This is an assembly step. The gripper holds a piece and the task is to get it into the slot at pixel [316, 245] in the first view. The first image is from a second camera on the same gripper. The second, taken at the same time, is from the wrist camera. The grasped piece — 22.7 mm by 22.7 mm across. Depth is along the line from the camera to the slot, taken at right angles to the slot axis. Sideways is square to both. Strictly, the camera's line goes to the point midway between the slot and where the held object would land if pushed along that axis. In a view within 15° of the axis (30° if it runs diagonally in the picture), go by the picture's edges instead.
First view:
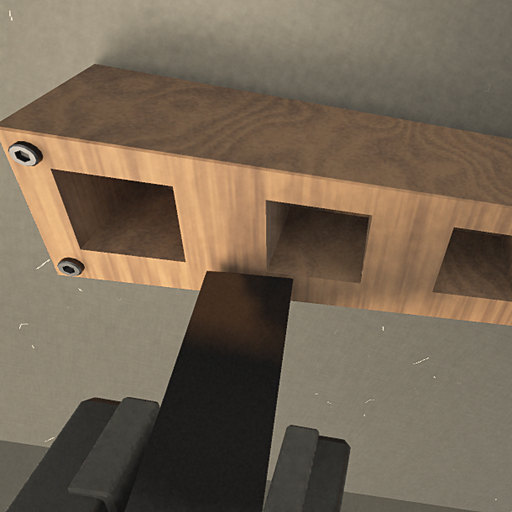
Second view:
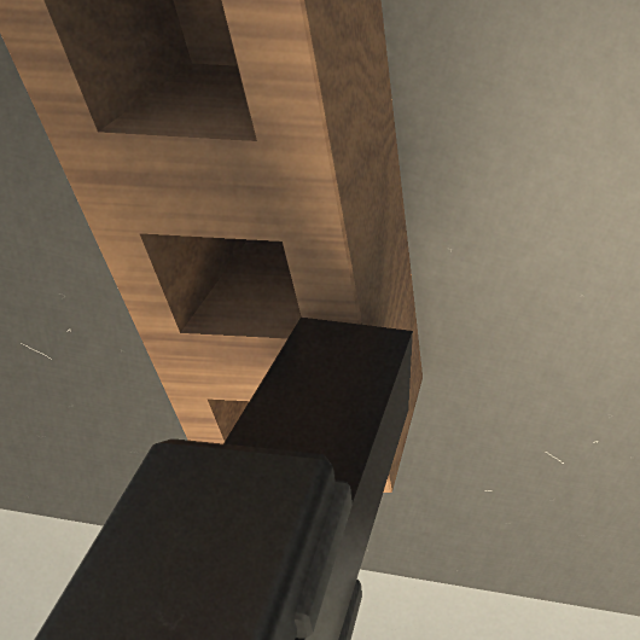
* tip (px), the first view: [249, 297]
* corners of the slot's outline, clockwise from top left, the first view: [265, 199], [372, 215], [360, 283], [266, 272]
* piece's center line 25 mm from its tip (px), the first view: [230, 379]
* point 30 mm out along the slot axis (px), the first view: [291, 342]
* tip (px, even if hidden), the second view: [358, 362]
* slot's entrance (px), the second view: [228, 289]
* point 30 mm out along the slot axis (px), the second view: [137, 421]
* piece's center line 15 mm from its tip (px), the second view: [333, 418]
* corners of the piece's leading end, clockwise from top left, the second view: [306, 318], [409, 330], [405, 404], [309, 393]
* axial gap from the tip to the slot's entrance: 1 mm
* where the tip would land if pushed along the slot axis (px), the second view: [360, 357]
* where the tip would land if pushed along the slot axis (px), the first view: [250, 294]

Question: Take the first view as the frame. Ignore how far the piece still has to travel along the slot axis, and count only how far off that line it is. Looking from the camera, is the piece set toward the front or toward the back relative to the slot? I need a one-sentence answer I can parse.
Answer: It is set toward the back.

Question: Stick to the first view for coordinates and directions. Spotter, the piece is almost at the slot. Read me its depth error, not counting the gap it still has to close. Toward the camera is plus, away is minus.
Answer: -27 mm

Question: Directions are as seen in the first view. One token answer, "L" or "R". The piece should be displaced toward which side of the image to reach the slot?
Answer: R

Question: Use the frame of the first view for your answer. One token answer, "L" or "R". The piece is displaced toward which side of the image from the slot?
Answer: L

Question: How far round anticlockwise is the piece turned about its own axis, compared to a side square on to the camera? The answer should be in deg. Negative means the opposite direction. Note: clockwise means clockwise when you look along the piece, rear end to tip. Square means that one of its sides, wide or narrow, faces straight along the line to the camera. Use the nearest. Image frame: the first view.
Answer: 4

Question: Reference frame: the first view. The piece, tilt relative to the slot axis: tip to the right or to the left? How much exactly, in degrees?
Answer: 7° left

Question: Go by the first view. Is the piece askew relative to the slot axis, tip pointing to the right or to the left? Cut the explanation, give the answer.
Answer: left

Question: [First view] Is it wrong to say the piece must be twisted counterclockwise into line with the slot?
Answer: No

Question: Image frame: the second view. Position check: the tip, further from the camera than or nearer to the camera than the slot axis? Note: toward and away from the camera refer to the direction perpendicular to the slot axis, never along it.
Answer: further

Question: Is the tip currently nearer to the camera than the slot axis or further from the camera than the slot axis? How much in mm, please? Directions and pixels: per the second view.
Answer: 5 mm further

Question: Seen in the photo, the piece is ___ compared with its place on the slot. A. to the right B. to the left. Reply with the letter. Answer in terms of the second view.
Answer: A
